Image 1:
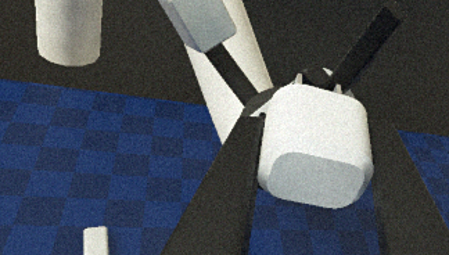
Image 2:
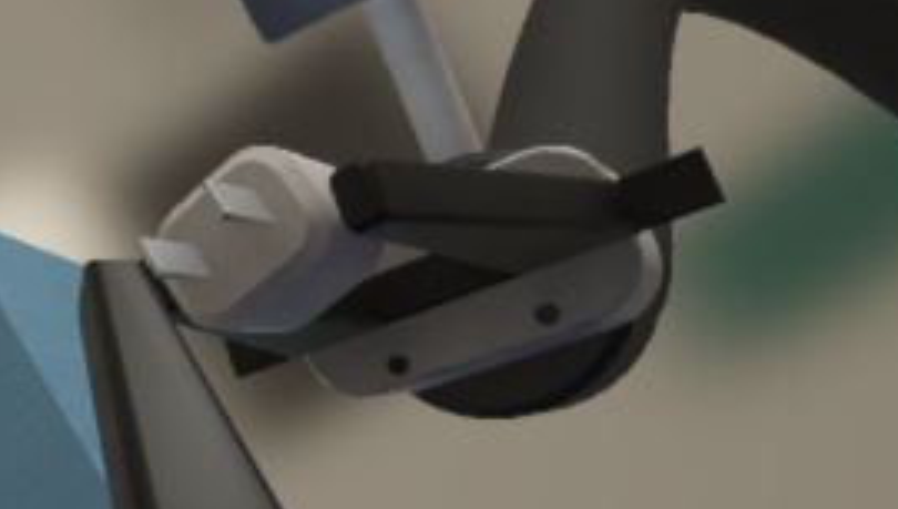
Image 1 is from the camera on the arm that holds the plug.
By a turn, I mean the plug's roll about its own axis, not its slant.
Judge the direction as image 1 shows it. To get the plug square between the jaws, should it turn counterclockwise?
Yes
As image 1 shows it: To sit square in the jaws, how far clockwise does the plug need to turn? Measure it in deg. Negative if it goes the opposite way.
-17
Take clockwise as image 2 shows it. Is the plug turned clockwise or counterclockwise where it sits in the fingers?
Counterclockwise
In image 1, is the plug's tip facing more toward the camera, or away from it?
Away
